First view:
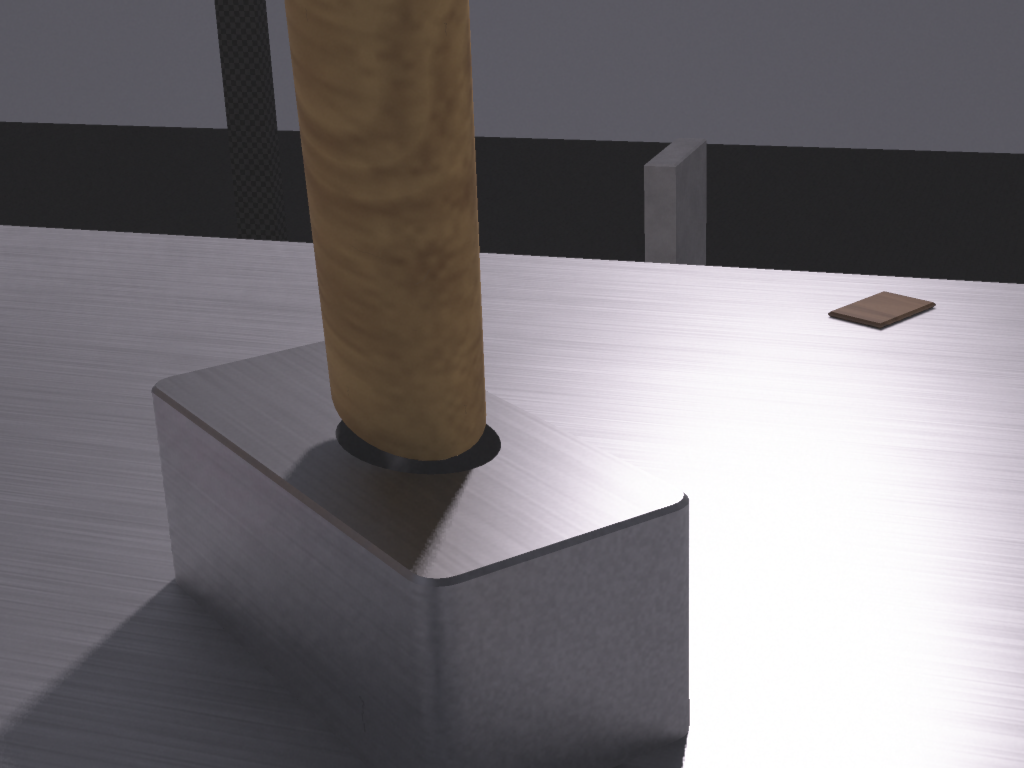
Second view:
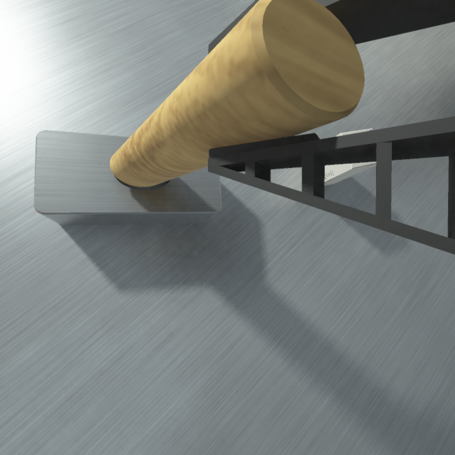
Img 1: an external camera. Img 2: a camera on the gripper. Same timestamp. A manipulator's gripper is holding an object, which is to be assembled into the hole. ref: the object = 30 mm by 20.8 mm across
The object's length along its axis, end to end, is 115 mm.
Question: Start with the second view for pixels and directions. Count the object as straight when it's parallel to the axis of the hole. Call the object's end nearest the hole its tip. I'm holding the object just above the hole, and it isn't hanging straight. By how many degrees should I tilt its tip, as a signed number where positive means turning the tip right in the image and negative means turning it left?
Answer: 16°

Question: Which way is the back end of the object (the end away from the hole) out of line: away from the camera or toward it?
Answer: Toward it

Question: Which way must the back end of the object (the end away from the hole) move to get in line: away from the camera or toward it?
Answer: Away from the camera

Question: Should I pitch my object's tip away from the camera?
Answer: No.

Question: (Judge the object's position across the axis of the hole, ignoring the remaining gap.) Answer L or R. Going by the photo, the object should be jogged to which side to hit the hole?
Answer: R

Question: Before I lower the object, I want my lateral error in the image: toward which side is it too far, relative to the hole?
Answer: The left.
